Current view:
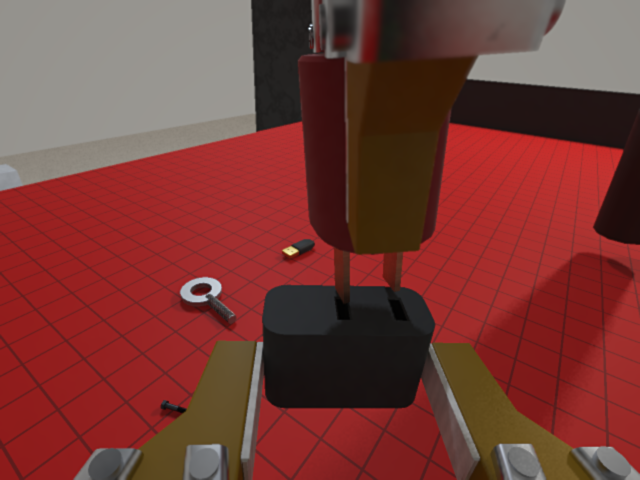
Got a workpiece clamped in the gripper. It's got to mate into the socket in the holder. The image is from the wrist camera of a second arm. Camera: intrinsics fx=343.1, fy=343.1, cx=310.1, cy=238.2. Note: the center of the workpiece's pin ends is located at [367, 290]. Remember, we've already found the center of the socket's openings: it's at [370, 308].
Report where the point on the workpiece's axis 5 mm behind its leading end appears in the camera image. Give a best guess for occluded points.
[367, 273]
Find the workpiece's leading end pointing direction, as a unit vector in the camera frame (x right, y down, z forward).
[0.06, 0.87, 0.49]
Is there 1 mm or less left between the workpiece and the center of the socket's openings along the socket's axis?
Yes
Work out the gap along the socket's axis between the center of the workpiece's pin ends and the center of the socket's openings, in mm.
0.8 mm
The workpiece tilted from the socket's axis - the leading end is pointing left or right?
Right
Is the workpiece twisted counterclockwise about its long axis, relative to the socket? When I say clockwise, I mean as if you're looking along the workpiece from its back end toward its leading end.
Yes
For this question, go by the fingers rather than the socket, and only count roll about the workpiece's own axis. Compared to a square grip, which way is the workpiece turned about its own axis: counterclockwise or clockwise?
Counterclockwise
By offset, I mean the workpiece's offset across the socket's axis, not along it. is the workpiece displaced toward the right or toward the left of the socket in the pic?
toward the left
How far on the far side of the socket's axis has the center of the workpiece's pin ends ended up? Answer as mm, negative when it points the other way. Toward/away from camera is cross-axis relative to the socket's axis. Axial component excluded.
5.4
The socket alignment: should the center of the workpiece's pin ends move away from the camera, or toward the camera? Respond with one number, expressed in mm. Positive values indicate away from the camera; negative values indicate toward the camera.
-5.4
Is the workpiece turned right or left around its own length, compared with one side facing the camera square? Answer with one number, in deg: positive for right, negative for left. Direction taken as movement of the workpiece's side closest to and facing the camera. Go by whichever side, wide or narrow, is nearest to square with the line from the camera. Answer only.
24.5
